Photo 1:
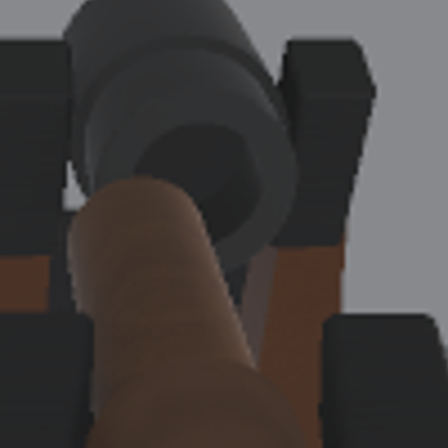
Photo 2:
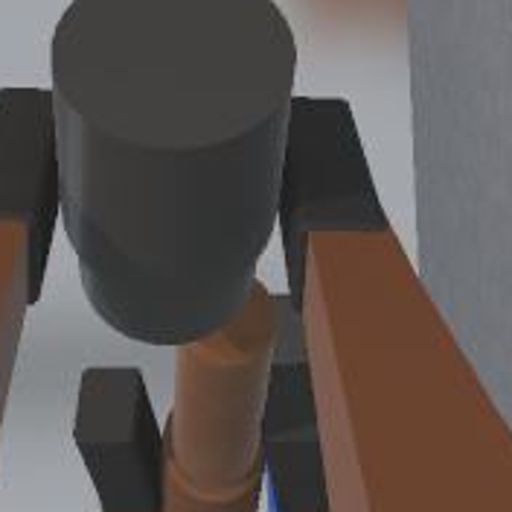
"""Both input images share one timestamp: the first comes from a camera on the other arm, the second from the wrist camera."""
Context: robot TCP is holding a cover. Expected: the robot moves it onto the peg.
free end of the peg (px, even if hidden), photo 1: (134,236)
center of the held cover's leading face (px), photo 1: (197,185)
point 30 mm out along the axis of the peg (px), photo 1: (102,113)
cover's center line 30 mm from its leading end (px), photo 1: (158,79)
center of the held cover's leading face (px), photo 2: (167,256)
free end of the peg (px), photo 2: (228,311)
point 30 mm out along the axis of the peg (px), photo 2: (243,155)
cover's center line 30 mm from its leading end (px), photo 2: (172,79)
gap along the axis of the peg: 12.0 mm
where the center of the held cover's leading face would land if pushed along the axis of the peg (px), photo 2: (165,313)
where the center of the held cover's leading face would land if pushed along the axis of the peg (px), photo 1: (217,239)
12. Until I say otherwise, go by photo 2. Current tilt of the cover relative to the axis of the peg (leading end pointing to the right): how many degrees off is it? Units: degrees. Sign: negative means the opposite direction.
0
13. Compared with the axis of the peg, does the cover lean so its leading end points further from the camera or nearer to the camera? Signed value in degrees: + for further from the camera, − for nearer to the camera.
0
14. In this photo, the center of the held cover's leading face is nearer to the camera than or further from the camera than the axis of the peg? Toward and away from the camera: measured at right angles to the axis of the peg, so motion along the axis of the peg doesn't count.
nearer
